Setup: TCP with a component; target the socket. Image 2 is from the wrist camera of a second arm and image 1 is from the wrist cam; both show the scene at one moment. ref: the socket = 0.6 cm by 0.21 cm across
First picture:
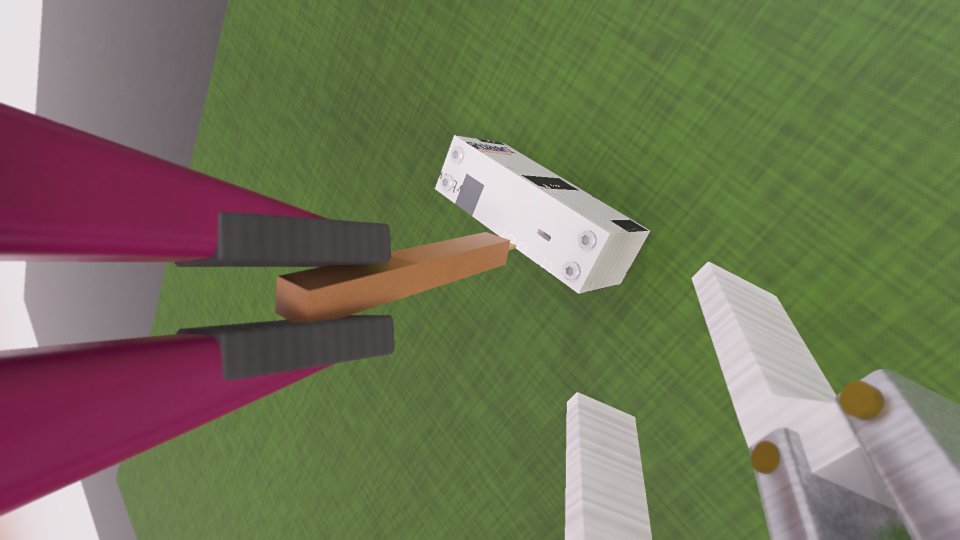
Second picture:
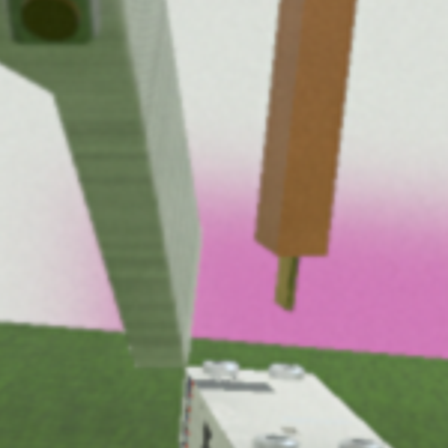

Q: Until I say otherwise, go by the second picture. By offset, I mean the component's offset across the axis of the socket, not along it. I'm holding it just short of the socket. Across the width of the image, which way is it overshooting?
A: To the left.
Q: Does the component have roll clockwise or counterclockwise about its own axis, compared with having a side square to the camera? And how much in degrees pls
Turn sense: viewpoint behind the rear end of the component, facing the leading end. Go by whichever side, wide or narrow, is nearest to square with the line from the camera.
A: Unclear from this view: probably between 8 degrees counterclockwise and 47 degrees counterclockwise. A closer look or another angle would help.
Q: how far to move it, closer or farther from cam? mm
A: farther, 0.8 mm
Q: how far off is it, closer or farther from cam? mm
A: closer, 0.8 mm
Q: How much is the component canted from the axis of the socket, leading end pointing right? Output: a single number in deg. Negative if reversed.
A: -1
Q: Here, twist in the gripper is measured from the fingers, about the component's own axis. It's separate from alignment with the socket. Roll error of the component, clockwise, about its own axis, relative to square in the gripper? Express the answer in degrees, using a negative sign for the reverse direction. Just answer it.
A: +21
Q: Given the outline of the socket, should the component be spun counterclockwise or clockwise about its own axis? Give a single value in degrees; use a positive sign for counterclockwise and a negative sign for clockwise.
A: -14
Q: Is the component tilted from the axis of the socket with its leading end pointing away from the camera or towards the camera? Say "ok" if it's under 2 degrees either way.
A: away
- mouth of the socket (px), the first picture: [543, 235]
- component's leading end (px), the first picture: [509, 244]
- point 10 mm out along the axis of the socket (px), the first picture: [526, 236]
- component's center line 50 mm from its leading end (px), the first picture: [405, 272]
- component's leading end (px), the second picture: [283, 306]
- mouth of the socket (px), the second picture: [289, 430]
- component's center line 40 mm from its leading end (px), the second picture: [315, 22]
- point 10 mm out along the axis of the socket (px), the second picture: [295, 361]
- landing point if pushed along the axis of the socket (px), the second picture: [273, 429]
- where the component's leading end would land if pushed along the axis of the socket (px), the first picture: [541, 241]
